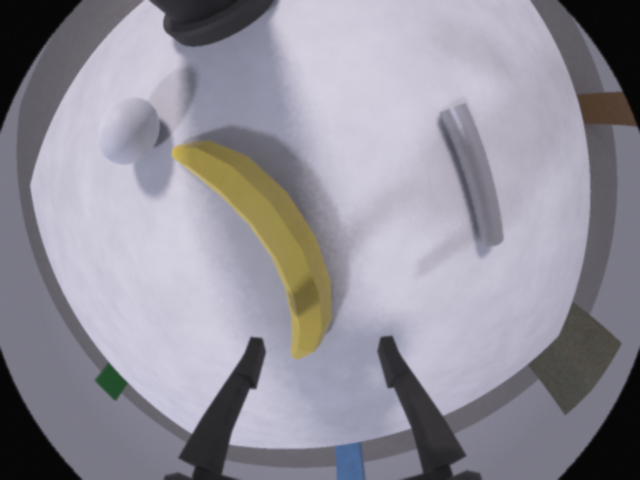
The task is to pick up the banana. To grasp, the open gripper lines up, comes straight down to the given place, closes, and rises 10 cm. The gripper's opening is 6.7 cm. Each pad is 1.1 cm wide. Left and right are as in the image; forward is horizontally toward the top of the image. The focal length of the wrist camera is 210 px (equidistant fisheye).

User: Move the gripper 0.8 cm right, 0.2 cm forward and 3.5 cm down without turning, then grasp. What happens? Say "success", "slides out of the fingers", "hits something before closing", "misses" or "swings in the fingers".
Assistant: success

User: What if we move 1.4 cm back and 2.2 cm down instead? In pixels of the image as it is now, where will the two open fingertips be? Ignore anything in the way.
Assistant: [274, 337] and [368, 336]

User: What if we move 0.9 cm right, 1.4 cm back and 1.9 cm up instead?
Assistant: [277, 385] and [395, 380]

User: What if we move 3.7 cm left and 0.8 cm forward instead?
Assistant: [207, 329] and [316, 337]

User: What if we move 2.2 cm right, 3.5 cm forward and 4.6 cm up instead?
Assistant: [285, 378] and [471, 355]

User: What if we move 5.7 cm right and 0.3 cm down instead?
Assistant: [360, 342] and [454, 329]

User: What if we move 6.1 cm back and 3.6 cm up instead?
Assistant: [271, 434] and [371, 434]
